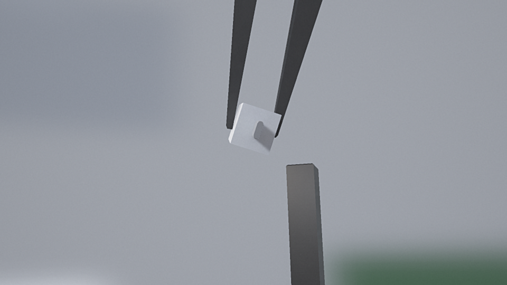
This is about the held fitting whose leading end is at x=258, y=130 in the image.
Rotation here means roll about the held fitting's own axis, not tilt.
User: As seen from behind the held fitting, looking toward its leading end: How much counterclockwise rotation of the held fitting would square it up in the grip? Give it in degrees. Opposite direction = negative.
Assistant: -7
